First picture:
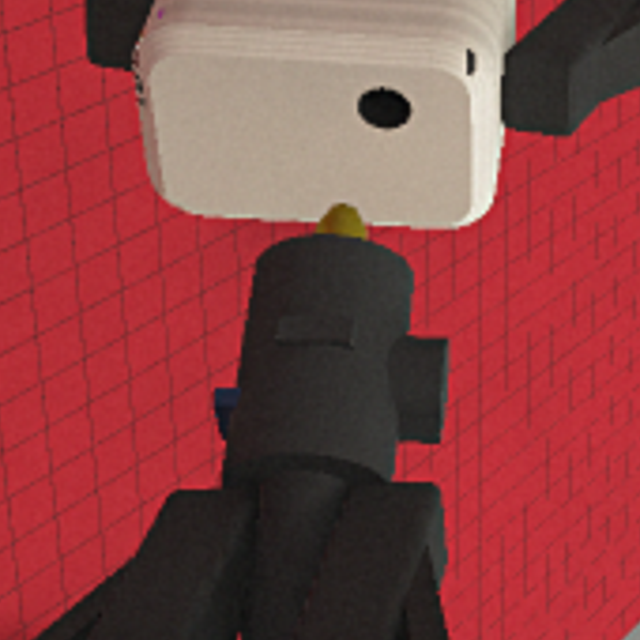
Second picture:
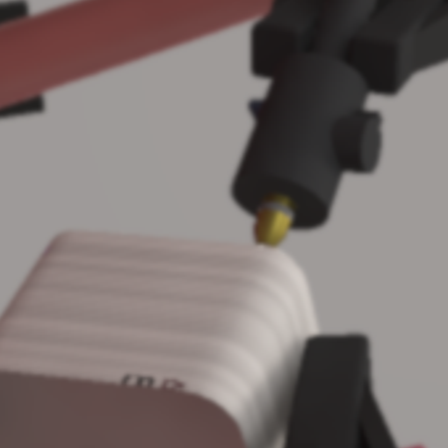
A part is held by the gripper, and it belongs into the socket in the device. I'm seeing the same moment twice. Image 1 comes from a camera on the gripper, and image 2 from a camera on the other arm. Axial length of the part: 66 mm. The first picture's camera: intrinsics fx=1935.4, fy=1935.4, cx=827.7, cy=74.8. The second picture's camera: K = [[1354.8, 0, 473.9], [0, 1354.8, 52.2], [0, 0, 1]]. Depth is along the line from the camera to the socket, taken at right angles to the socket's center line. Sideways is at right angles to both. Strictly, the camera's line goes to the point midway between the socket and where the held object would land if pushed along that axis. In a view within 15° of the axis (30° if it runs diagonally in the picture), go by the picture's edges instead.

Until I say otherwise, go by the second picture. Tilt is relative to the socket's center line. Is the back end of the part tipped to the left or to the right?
left
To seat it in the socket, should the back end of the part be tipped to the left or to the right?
right
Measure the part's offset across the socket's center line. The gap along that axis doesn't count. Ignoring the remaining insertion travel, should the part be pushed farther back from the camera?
Yes.
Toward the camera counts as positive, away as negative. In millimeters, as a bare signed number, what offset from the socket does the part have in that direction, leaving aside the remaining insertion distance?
1.2
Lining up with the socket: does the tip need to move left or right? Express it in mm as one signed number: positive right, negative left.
2.8
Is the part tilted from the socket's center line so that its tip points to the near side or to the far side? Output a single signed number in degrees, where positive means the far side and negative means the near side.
15
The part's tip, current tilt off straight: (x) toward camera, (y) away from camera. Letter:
y
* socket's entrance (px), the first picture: [384, 108]
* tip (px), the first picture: [343, 211]
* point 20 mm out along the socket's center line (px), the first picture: [347, 265]
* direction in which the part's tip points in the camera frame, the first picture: [-0.04, -0.80, 0.60]
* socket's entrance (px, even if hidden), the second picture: [251, 328]
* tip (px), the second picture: [264, 246]
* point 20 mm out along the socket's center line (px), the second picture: [306, 212]
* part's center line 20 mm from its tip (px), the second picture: [311, 113]
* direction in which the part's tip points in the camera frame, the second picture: [-0.21, 0.78, -0.59]
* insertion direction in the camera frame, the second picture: [-0.22, 0.58, -0.79]
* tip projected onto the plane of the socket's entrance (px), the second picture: [232, 312]
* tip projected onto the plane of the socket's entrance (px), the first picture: [364, 129]
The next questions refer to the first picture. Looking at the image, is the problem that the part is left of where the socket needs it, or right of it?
It's left of it.
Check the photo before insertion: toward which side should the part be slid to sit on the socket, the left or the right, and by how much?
The right, 1.3 mm
